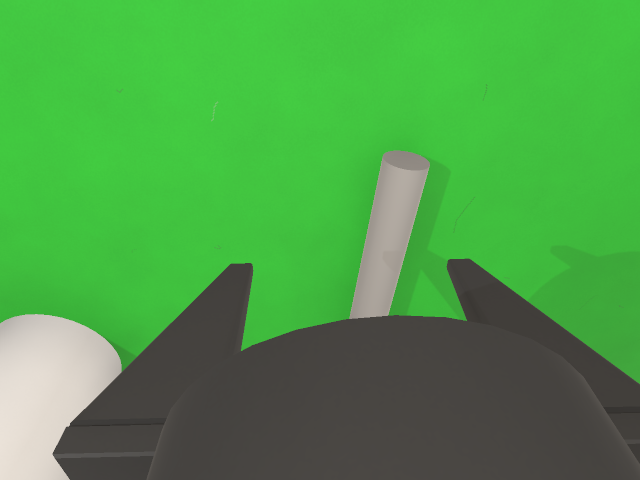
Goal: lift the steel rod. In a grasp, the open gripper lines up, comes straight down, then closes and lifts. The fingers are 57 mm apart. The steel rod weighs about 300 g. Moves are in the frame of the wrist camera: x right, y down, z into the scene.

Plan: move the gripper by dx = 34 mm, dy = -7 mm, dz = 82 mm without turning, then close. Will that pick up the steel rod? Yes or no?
Yes

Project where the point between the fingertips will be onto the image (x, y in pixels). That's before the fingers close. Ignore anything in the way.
(407, 241)
